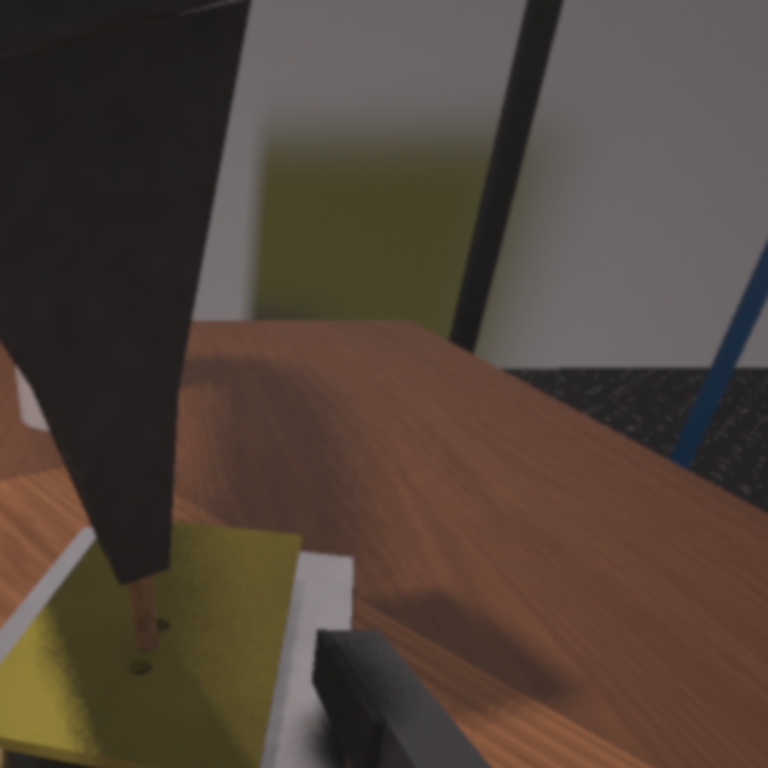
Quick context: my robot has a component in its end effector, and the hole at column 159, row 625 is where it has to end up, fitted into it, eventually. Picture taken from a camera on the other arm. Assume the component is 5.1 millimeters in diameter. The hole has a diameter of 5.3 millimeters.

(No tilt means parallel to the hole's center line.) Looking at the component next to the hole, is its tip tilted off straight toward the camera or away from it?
Its tip is tilted off away from the camera.
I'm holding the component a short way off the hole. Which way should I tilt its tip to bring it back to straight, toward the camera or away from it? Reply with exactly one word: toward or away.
toward
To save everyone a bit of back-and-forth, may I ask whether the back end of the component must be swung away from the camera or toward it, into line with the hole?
Away
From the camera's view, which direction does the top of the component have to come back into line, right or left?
Right
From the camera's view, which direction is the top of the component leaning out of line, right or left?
Left
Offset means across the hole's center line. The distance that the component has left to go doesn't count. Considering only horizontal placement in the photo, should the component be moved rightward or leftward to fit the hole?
It should be moved rightward.
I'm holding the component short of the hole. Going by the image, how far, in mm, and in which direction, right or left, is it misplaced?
2.8 mm, left
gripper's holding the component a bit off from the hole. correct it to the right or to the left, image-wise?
to the right
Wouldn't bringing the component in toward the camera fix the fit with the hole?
No
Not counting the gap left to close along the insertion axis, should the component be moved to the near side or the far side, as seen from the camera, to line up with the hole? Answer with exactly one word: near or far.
far
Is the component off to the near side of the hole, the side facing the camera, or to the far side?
near
